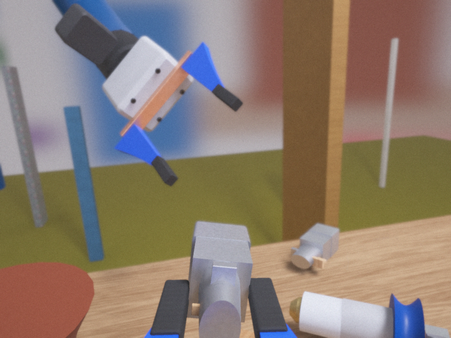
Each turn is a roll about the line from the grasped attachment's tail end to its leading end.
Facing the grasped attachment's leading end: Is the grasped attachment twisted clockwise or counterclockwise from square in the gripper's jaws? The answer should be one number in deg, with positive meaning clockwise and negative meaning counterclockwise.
-7
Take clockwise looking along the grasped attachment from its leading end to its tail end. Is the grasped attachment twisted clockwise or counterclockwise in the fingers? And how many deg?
7° counterclockwise
